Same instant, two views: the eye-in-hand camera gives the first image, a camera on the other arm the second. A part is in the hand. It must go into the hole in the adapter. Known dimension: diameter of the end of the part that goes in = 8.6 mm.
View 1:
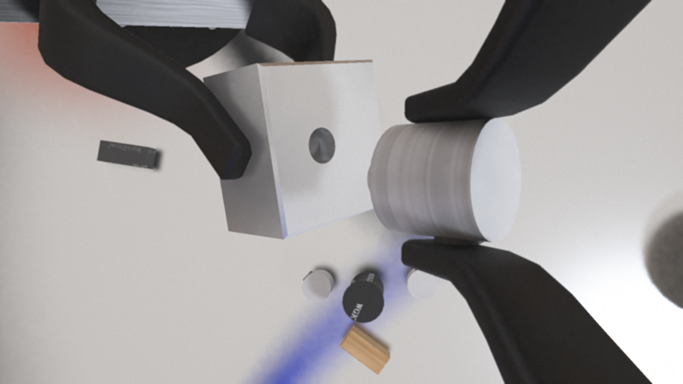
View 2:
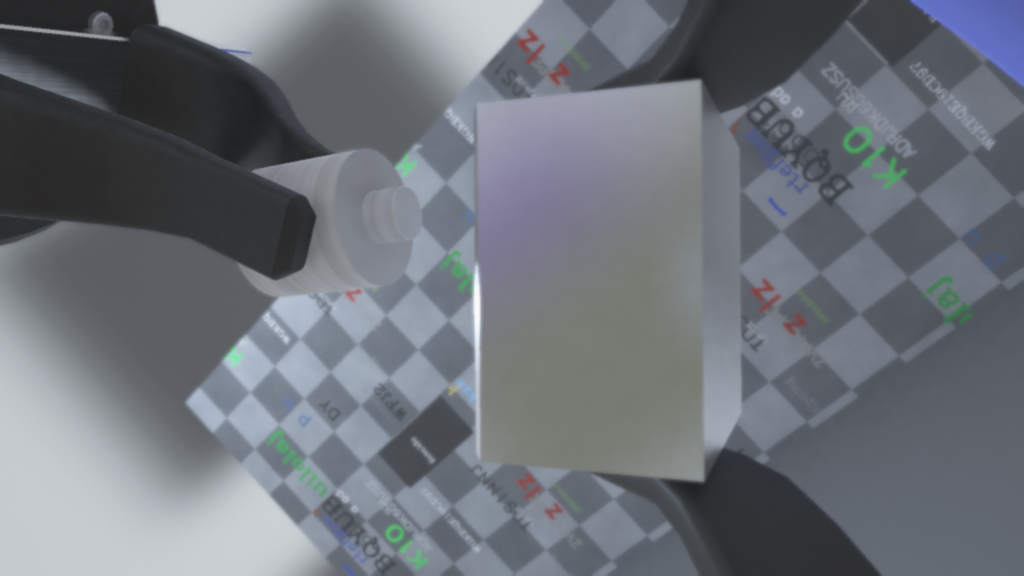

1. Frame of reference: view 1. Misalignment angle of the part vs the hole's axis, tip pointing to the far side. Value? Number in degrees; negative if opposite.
-5.0
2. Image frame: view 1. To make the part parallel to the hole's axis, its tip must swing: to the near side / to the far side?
Far side
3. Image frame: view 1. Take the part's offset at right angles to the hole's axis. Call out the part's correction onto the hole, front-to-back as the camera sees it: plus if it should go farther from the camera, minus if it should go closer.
+6 mm
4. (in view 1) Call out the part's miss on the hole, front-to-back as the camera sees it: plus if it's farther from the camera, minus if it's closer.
-6 mm
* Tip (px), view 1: (378, 178)
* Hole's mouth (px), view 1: (322, 145)
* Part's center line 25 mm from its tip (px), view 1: (491, 180)
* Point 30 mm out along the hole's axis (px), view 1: (418, 140)
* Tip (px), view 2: (408, 212)
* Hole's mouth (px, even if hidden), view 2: (536, 252)
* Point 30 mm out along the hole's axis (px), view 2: (350, 257)
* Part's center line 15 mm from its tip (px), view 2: (330, 224)
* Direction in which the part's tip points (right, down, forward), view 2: [0.92, -0.09, -0.39]
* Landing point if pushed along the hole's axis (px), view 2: (552, 205)
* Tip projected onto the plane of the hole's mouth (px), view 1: (305, 177)
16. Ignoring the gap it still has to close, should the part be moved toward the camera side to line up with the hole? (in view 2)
Yes
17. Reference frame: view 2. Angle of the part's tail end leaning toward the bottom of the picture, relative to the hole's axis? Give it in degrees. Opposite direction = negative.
+4.9
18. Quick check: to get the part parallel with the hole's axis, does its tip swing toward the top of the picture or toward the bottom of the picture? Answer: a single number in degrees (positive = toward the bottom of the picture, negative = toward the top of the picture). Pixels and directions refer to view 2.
+4.9
